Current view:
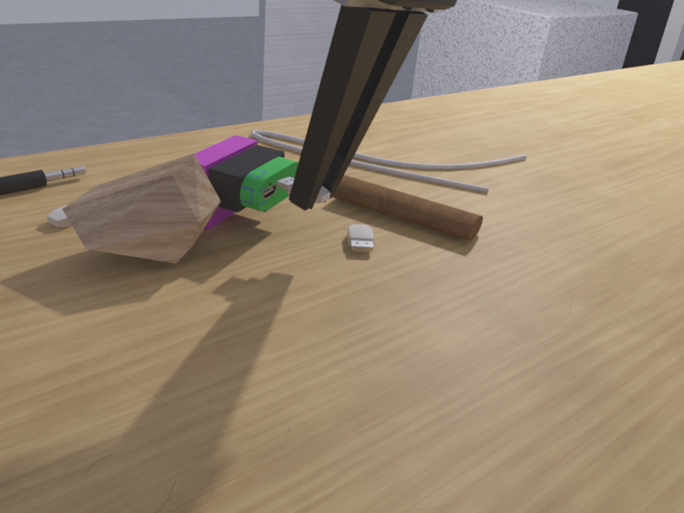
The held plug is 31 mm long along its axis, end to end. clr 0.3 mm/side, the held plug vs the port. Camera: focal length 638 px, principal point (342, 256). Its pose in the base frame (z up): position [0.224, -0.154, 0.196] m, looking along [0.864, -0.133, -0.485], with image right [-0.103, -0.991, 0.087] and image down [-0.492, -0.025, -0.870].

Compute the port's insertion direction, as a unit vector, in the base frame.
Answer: [0.52, 0.85, 0.00]
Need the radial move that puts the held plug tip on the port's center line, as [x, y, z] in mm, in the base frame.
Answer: [0.0, 0.0, -9.1]
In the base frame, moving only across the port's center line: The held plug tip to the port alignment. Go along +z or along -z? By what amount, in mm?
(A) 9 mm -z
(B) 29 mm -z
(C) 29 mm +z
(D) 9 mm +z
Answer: A
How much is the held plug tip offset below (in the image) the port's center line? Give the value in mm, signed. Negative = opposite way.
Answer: -8
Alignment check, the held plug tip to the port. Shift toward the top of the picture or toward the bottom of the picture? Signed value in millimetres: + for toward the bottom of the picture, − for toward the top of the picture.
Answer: 8
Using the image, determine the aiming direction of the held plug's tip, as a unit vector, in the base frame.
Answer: [0.56, 0.83, 0.06]
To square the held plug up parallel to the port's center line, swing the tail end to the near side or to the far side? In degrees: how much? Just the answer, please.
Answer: Far side, 1°
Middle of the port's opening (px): (269, 192)
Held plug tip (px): (282, 182)
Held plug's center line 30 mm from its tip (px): (324, 197)
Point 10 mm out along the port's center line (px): (283, 195)
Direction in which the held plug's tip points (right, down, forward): [-0.87, -0.35, 0.34]
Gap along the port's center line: 9 mm
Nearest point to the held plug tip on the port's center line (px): (281, 195)
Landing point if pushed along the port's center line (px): (270, 178)
